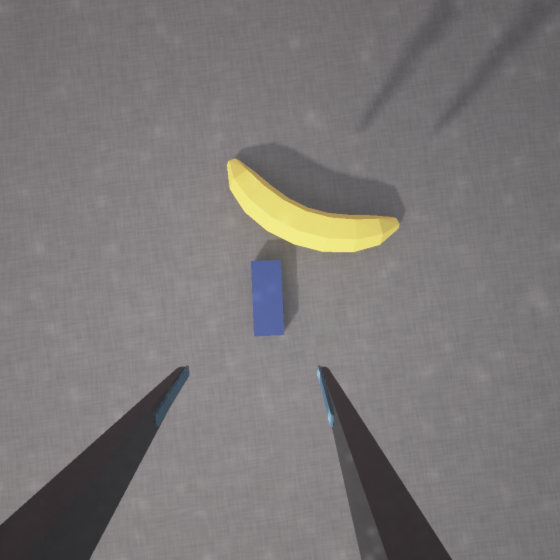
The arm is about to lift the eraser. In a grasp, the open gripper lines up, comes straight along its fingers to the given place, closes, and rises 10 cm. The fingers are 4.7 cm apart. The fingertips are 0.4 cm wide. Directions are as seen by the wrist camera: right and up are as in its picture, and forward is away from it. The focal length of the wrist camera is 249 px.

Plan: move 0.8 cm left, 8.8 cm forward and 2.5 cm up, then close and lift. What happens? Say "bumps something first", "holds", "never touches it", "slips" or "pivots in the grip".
holds

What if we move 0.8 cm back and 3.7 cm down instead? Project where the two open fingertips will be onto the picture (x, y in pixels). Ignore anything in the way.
(180, 488) and (321, 488)

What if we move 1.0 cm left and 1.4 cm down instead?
(161, 409) and (289, 409)
